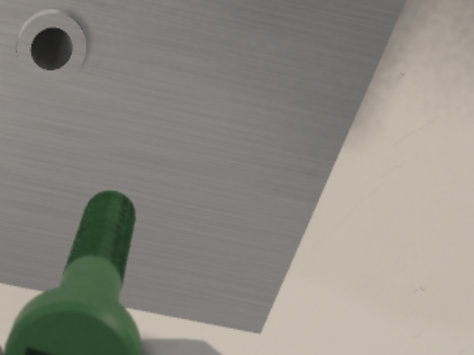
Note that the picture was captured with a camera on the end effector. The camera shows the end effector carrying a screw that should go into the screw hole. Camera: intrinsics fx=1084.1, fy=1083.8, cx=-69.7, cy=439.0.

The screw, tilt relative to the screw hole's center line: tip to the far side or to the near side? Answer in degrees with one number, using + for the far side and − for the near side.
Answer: +8
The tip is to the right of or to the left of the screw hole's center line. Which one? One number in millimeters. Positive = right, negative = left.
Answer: +2
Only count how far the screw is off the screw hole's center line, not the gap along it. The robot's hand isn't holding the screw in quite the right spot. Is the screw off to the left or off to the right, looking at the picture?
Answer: It's off to the right.
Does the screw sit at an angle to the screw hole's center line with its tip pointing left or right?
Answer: Right
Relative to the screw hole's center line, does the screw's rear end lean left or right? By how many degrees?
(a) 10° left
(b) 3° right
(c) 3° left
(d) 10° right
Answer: a
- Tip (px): [109, 214]
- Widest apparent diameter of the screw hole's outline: 44 px
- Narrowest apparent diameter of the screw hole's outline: 41 px
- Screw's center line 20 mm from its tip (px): [92, 279]
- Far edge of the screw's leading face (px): [115, 238]
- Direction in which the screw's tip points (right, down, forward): [0.22, -0.50, 0.84]
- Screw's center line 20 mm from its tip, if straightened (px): [132, 296]
